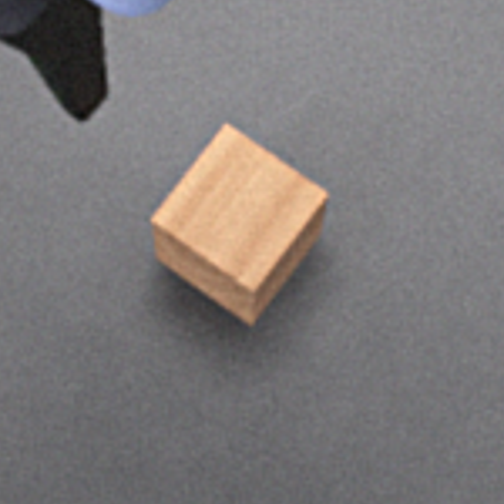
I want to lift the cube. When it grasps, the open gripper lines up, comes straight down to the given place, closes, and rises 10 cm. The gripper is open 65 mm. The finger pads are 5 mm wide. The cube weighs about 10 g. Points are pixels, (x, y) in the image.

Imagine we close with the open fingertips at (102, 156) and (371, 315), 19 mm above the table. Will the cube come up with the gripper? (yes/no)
yes
